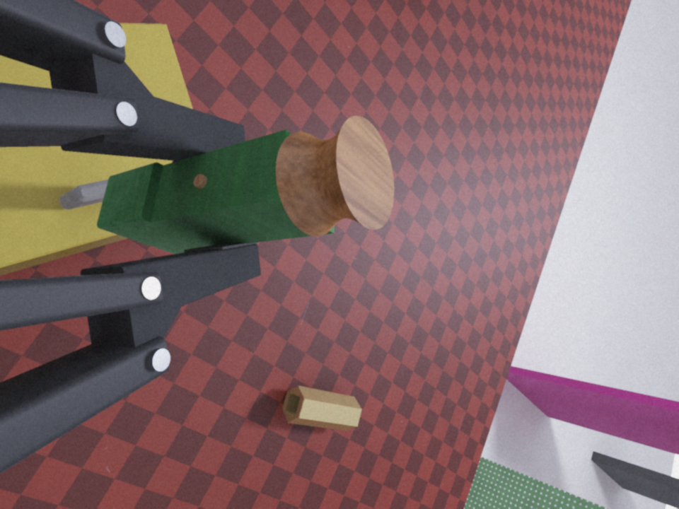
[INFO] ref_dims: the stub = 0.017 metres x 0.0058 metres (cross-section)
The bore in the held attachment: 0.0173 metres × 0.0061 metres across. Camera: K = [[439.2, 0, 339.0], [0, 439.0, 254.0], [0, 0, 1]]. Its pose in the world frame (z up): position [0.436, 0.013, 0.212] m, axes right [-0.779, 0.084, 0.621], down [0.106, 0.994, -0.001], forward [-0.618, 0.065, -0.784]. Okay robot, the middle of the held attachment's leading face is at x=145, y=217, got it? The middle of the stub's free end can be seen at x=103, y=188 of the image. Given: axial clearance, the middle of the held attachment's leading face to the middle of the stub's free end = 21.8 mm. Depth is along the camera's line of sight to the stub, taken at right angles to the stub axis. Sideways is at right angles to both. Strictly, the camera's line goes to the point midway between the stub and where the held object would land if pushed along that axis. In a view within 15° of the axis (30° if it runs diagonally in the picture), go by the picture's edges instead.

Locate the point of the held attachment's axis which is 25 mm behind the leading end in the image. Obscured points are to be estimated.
x=197, y=206

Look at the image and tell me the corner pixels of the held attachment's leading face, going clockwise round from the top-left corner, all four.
x=109, y=174, x=186, y=208, x=176, y=255, x=95, y=227

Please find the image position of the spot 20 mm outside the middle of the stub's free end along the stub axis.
x=121, y=179

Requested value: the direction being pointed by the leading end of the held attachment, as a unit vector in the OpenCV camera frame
[-0.84, 0.07, 0.54]

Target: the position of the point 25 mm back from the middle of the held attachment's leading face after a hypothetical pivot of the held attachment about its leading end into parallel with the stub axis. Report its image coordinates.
x=176, y=209

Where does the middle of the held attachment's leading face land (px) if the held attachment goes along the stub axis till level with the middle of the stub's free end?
x=123, y=222

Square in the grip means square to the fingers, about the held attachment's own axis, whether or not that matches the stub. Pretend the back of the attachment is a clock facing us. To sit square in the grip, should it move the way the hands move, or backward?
It should move backward, 24°.

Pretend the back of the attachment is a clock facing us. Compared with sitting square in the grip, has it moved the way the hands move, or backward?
It has moved the way the hands move, 24°.

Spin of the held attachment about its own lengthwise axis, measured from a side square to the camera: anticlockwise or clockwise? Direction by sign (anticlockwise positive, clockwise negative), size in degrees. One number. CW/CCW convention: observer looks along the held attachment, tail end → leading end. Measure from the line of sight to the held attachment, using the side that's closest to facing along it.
-30

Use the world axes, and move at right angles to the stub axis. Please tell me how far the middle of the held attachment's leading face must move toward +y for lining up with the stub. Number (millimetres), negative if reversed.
-12

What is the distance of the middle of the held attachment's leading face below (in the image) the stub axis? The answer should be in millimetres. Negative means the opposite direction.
13

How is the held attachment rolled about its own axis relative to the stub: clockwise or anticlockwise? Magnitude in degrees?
34 degrees clockwise

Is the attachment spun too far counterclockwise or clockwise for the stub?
Clockwise

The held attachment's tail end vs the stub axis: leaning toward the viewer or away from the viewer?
Away

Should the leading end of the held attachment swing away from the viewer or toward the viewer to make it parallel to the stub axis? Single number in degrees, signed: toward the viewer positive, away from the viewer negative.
-15

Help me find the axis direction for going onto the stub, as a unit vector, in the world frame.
[0.07, 0.02, -1.00]

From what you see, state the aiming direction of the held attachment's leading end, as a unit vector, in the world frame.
[0.33, 0.04, -0.94]

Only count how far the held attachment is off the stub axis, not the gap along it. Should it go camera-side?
Yes.

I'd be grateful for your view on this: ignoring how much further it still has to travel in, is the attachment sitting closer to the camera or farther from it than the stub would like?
farther
